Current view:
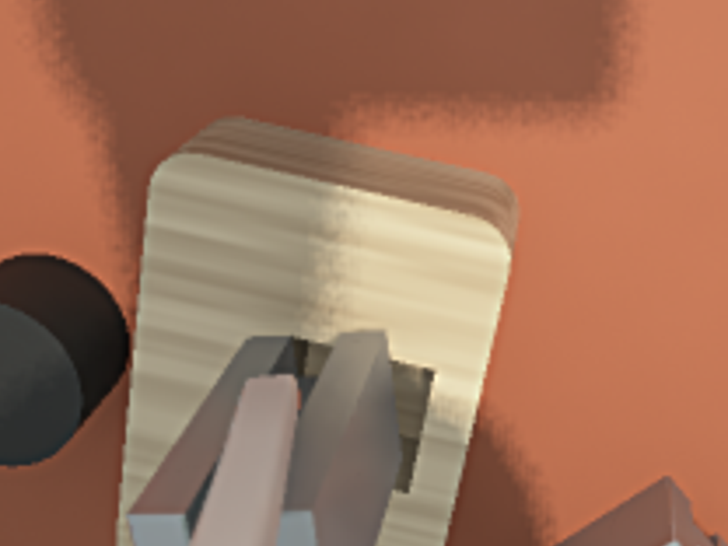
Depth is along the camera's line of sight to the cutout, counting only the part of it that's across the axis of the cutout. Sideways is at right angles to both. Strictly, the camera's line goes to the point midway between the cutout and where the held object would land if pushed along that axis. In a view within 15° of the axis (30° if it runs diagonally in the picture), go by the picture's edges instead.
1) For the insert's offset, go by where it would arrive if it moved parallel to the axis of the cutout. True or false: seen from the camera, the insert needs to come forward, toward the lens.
False
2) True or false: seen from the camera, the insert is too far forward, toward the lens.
True
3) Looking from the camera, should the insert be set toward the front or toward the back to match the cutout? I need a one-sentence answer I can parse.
It should be set toward the back.
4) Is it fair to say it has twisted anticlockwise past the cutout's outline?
Yes
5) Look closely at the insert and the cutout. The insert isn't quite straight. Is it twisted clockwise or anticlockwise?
anticlockwise
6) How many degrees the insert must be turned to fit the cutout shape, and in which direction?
17° clockwise
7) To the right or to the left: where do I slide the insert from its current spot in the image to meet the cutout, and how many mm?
To the right, 4.3 mm
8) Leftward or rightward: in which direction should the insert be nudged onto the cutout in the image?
Rightward
